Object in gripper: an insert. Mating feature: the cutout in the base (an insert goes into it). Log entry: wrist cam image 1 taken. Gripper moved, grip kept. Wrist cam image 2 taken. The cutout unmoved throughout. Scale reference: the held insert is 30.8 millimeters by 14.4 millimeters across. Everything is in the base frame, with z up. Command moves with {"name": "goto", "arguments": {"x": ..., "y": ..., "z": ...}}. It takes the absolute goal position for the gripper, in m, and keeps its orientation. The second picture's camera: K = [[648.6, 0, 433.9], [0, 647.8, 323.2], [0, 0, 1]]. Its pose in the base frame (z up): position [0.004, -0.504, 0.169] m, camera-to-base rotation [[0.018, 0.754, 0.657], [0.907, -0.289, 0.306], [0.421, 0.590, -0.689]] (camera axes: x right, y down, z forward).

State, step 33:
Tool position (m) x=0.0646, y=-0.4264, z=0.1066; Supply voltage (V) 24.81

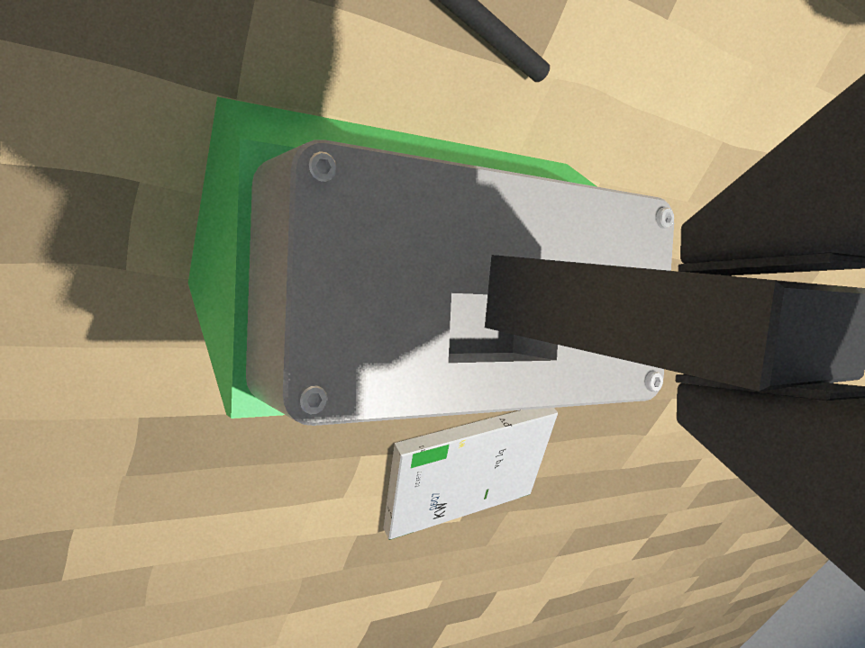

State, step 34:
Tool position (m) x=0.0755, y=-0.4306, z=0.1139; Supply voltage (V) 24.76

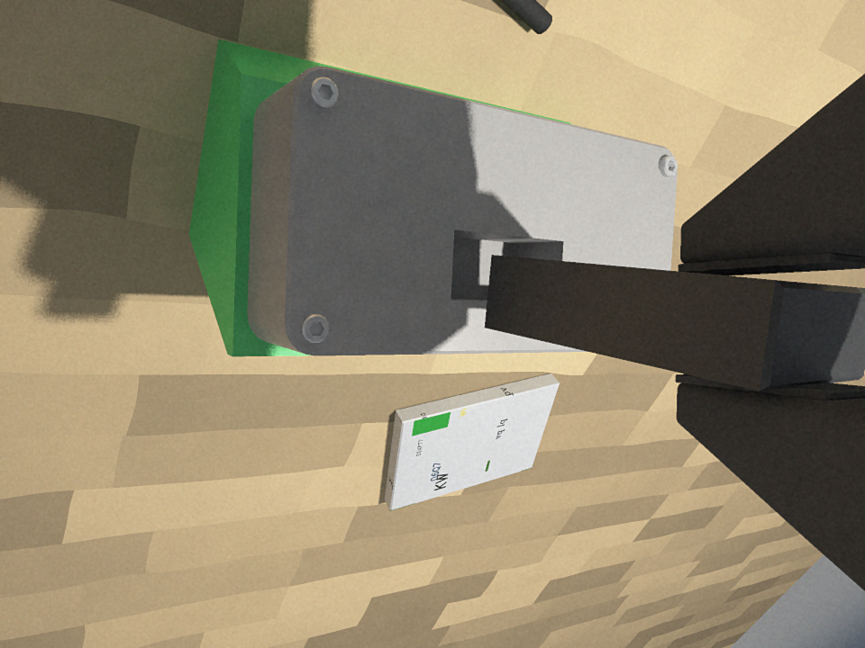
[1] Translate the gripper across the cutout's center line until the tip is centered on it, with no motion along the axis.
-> {"name": "goto", "arguments": {"x": 0.0722, "y": -0.4270, "z": 0.1111}}
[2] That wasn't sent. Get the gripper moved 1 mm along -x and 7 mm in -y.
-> {"name": "goto", "arguments": {"x": 0.0745, "y": -0.4376, "z": 0.1139}}
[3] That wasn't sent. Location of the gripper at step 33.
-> x=0.0646, y=-0.4264, z=0.1066
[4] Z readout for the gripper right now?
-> 0.1139 m
